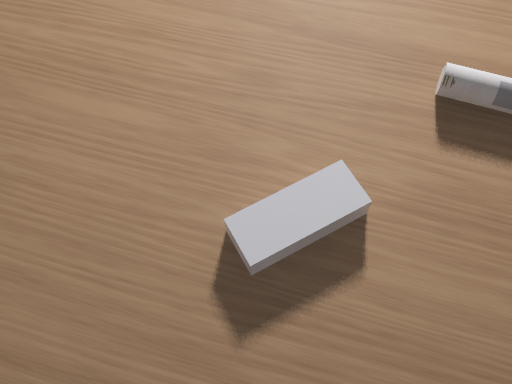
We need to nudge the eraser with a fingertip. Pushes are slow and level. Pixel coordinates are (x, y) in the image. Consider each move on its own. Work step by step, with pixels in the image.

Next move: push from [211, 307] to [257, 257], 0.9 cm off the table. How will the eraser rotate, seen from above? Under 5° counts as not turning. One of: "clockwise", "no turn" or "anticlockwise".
Center of mass: [297, 216]
The line of the push goes through the center of mass.
That leaves almost no lever to turn it.
Answer: no turn

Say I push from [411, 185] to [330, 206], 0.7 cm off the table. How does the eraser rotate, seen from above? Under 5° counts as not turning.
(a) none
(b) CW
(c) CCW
Center of mass: [297, 216]
The line of the push goes through the center of mass.
That leaves almost no lever to turn it.
Answer: a
